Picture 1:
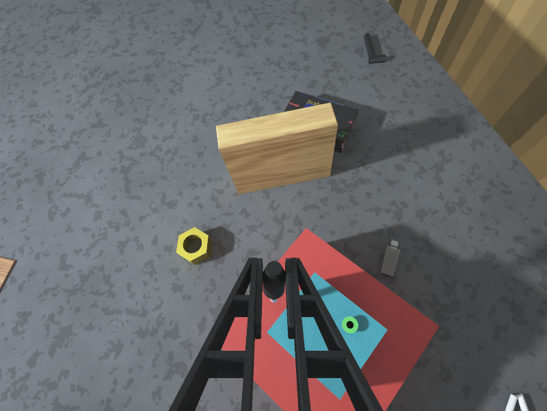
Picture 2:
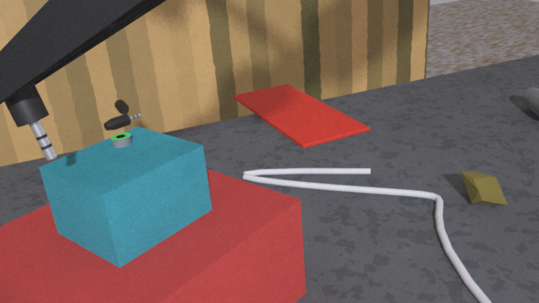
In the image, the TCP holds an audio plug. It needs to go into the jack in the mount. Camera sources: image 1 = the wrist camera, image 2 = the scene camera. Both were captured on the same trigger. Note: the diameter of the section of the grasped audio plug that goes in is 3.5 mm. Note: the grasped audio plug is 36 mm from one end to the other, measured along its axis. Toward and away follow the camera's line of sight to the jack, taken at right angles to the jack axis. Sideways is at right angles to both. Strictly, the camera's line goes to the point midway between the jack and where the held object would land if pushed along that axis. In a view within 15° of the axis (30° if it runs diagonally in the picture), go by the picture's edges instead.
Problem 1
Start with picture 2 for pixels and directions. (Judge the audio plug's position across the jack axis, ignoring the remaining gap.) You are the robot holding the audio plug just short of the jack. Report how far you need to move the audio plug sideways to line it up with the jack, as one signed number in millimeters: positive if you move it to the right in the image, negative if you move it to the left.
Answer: +24.7 mm
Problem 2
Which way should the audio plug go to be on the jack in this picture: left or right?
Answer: right
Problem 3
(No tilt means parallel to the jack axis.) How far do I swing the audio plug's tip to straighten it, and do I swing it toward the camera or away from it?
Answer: 10°, away from the camera
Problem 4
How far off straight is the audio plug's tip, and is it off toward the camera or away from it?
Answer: 10°, toward the camera
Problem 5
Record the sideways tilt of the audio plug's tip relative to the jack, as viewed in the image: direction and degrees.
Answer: Right, 11°
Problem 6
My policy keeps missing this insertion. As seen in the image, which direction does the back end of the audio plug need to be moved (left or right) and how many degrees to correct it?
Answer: Right, 11 degrees
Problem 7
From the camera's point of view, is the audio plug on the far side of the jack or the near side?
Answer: The near side
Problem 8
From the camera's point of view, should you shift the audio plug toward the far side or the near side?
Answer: The far side
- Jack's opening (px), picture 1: [350, 324]
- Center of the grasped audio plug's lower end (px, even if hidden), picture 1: [273, 299]
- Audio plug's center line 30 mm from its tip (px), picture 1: [274, 273]
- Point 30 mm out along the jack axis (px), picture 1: [359, 320]
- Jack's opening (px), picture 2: [120, 136]
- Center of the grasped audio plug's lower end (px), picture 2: [52, 159]
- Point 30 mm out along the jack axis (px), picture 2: [105, 64]
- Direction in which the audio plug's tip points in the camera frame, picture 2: [0.32, 0.90, 0.31]
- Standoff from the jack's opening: 9.0 mm
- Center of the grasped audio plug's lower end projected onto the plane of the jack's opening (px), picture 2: [59, 183]
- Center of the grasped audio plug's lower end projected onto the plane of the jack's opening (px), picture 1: [275, 302]
